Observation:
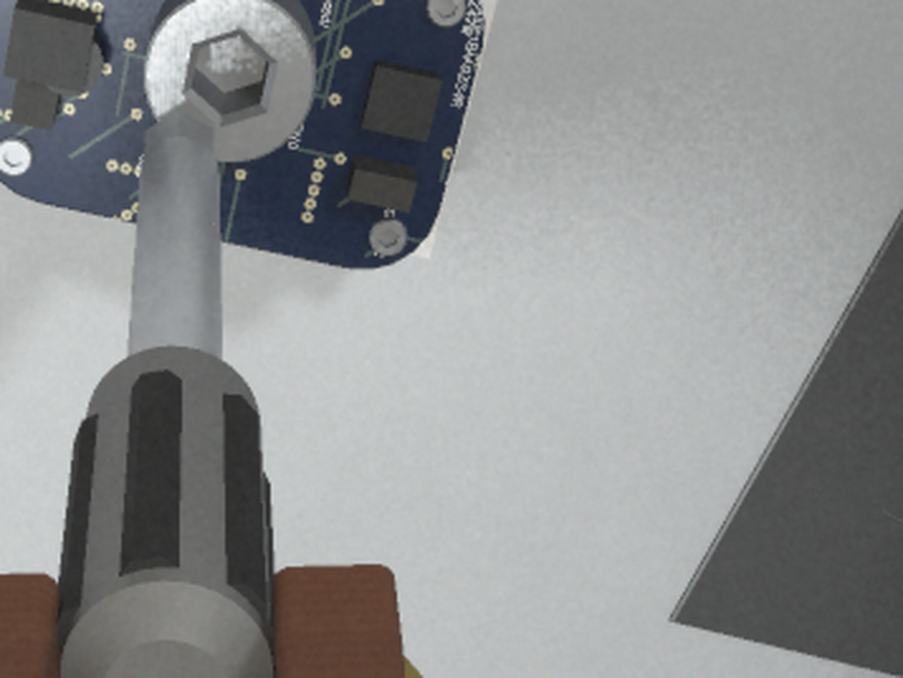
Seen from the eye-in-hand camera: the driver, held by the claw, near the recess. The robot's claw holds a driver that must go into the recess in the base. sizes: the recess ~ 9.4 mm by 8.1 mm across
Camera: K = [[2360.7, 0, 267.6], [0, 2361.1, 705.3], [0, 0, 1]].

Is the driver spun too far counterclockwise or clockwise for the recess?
Counterclockwise

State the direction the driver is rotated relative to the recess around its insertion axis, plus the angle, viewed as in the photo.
counterclockwise, 14°

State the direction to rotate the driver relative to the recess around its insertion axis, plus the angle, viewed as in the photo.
clockwise, 14°

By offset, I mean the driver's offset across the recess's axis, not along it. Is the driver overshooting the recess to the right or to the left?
left

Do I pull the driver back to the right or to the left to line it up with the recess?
right

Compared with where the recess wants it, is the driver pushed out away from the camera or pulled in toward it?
Pushed out

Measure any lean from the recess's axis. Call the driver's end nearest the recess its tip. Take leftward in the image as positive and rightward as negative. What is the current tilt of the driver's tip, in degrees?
2°

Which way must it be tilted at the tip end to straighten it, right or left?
right

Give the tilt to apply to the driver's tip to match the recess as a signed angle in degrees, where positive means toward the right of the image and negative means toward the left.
+2°
